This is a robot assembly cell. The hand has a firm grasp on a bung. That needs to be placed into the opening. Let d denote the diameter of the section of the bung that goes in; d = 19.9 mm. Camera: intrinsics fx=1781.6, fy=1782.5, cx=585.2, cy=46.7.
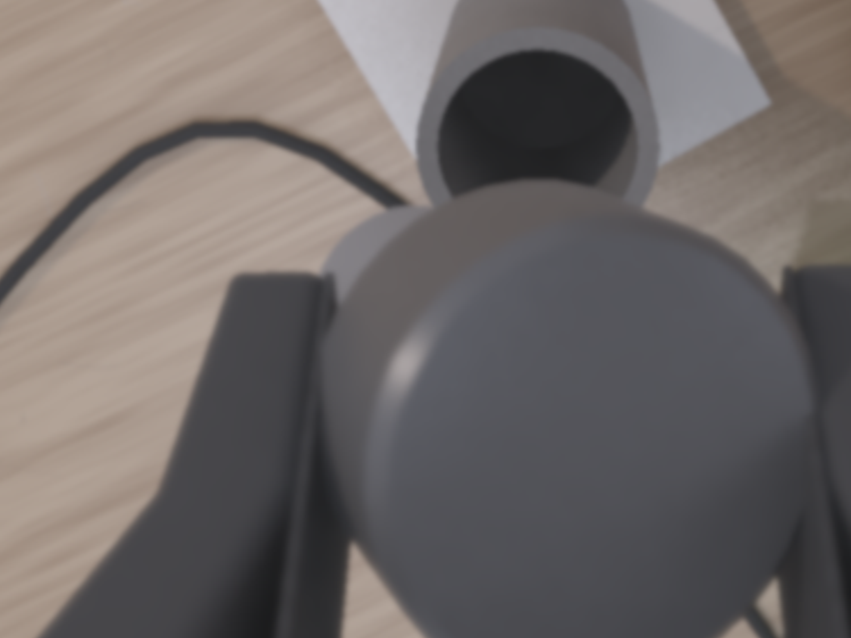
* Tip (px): (411, 306)
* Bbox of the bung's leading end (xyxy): [311, 205, 508, 407]
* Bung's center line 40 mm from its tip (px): (599, 453)
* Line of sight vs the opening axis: 14 degrees
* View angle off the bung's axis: 20 degrees

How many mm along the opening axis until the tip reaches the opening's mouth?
Hard to tell when looking along the axis: probably 34 to 54 mm. A side view would settle it.
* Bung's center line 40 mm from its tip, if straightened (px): (356, 545)
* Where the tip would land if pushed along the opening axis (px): (446, 158)

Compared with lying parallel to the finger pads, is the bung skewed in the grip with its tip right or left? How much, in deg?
Left, 20 degrees

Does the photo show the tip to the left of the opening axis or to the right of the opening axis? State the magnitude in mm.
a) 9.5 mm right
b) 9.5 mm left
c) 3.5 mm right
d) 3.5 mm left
b

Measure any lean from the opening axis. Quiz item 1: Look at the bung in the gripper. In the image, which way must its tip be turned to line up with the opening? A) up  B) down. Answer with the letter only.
A

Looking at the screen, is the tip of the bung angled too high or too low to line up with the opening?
Too low

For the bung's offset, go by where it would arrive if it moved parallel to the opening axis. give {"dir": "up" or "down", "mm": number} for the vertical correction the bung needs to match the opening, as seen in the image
{"dir": "up", "mm": 1.1}

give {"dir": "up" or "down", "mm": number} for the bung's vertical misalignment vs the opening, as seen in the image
{"dir": "down", "mm": 1.1}
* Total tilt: 21 degrees
